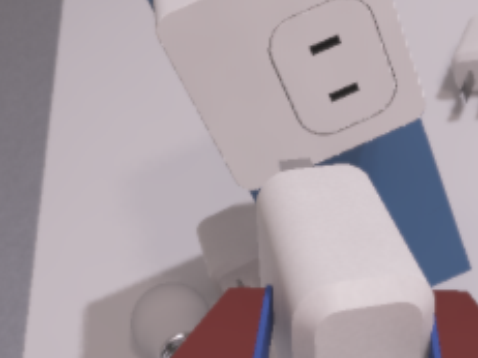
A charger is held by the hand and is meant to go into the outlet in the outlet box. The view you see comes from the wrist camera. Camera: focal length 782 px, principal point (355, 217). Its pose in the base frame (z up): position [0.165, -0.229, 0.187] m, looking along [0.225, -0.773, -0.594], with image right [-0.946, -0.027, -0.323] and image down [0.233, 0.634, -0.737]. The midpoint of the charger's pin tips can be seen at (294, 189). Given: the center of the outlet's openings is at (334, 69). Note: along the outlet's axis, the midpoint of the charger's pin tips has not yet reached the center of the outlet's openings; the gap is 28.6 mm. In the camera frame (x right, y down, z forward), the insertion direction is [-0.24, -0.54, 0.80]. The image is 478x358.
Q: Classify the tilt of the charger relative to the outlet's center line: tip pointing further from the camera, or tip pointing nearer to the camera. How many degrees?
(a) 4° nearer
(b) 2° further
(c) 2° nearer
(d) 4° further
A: b
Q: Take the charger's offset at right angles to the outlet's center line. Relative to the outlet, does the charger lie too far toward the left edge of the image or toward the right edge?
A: It lies too far toward the left edge.
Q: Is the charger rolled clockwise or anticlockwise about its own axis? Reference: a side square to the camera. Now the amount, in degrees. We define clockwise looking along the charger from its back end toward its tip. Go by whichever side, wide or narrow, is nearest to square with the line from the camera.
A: Clockwise, 17°
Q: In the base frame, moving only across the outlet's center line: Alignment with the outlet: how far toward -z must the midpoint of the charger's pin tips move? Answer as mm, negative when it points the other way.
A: -7
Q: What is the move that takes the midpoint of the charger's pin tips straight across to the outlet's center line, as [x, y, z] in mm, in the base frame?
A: [-17.6, -5.1, 7.1]
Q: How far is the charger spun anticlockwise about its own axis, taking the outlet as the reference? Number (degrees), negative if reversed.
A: -21
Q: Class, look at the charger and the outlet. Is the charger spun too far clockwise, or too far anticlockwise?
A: clockwise
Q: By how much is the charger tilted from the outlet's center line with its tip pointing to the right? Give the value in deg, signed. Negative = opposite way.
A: -1
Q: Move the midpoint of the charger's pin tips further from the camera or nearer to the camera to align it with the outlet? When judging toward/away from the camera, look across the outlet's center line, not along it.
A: Nearer
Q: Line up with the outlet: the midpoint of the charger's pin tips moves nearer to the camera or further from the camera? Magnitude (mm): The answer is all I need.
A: Nearer, 7 mm
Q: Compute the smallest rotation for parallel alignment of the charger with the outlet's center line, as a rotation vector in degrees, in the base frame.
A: [-2, 0, -1]
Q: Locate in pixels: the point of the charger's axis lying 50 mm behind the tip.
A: (356, 348)
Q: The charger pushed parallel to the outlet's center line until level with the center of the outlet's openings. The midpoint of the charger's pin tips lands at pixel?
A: (273, 126)
